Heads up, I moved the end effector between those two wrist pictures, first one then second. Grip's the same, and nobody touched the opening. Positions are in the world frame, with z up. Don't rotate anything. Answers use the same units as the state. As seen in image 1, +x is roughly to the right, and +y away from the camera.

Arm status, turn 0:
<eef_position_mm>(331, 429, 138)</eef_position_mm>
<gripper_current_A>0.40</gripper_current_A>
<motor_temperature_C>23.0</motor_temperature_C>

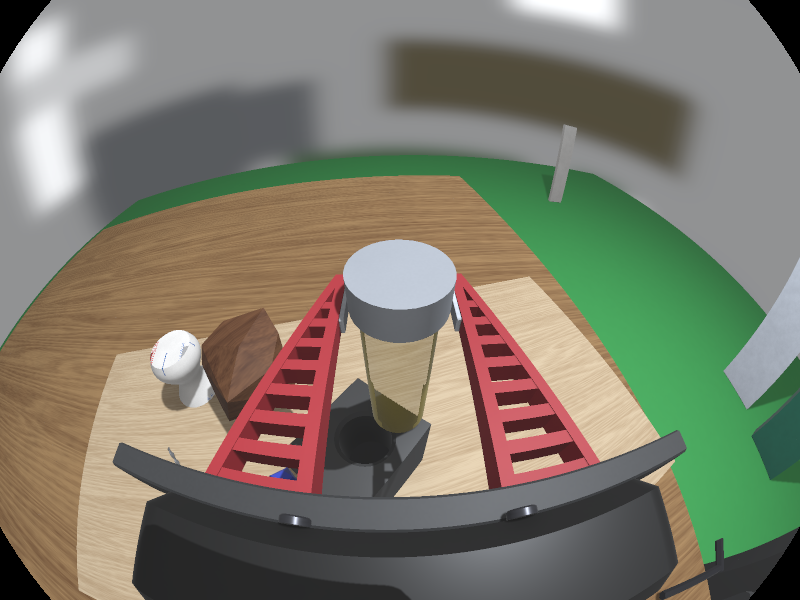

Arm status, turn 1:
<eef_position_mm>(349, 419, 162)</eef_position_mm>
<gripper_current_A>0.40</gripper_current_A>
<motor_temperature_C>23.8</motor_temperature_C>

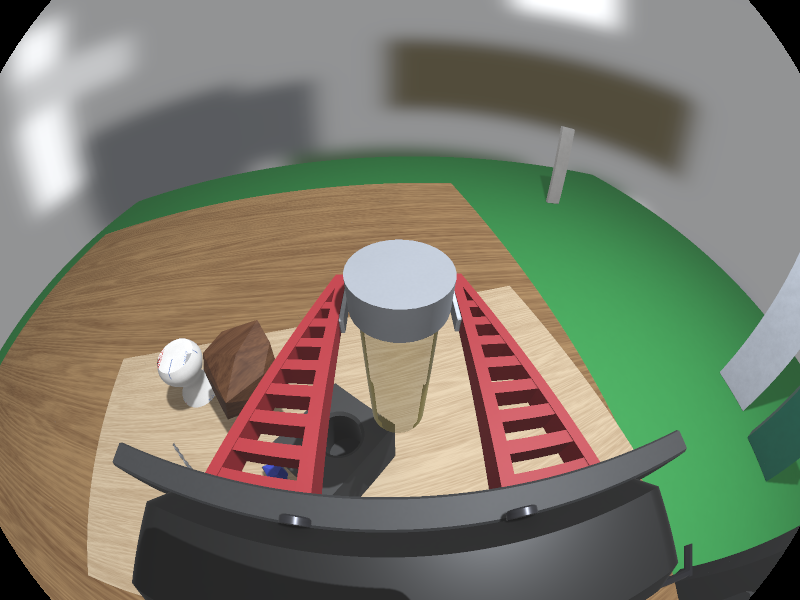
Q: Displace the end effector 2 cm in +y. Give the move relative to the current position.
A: (0, 20, 0)
